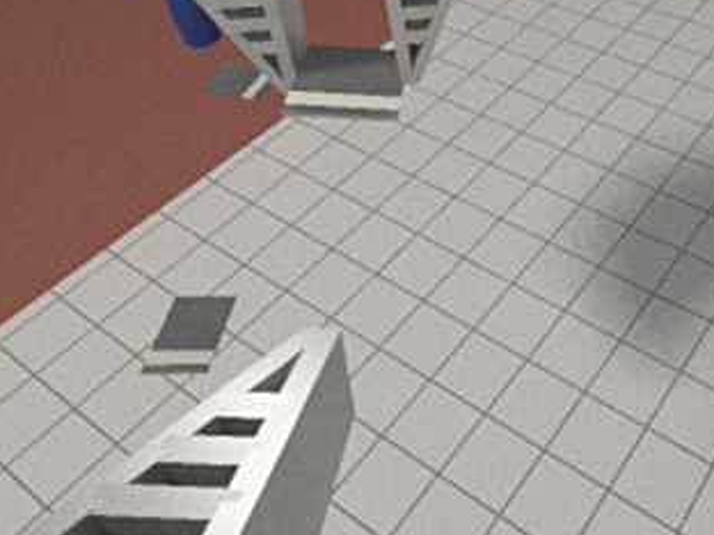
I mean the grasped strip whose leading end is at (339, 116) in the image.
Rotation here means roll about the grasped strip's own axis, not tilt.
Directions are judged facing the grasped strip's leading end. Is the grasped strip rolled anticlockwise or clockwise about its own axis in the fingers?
Clockwise
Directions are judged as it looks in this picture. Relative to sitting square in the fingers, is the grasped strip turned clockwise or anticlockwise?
Clockwise
